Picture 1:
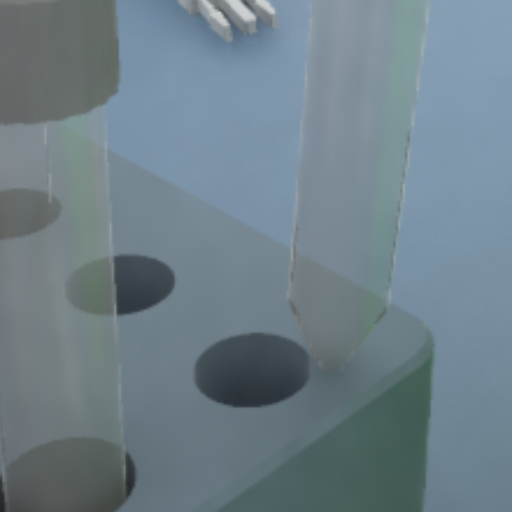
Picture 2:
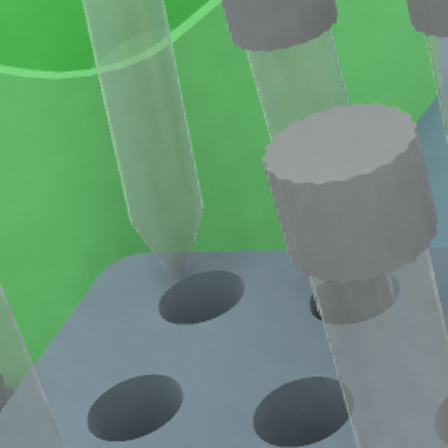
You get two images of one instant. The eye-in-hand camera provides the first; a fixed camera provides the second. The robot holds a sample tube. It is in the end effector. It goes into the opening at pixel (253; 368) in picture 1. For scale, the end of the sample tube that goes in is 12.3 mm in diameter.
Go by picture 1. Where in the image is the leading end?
x=331, y=364

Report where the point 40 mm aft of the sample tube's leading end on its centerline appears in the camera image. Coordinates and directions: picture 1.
x=361, y=92

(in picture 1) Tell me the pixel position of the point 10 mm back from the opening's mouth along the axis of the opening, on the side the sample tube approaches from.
x=252, y=300

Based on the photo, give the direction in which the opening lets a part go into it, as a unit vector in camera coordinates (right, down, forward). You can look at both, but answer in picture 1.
[-0.07, 0.92, 0.38]

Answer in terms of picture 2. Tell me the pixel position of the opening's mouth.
x=201, y=296

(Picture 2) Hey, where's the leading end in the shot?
x=178, y=271

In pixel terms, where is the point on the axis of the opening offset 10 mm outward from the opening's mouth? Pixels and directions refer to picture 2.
x=185, y=246

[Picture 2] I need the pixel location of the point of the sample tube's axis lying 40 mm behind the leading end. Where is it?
x=132, y=47

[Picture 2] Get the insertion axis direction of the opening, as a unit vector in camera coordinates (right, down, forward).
[0.21, 0.87, 0.44]

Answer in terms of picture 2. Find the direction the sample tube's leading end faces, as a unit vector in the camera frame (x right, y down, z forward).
[0.13, 0.93, 0.35]

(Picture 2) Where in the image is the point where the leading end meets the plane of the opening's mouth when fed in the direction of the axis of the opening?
x=179, y=272

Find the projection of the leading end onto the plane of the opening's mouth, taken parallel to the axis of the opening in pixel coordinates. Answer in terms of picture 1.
x=331, y=366

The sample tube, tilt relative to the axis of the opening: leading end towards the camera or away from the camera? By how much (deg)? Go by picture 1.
Away, 7 deg

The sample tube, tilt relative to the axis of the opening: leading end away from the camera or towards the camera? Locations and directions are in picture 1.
Away

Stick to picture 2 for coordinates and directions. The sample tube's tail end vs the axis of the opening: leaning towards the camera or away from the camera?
Away
